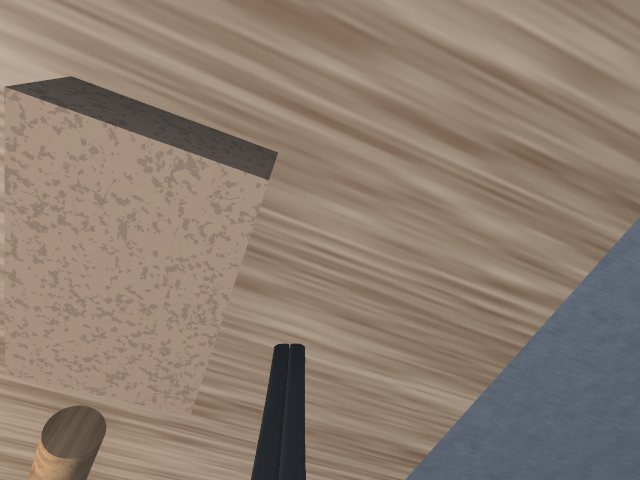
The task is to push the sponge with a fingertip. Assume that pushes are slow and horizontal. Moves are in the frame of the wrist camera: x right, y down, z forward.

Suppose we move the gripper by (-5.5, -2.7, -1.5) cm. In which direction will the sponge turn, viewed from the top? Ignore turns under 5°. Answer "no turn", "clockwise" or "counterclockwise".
no turn

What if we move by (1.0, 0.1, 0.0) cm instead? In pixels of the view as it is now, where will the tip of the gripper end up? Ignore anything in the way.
(318, 352)

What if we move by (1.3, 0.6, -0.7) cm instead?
(323, 373)

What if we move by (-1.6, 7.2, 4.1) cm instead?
(263, 476)
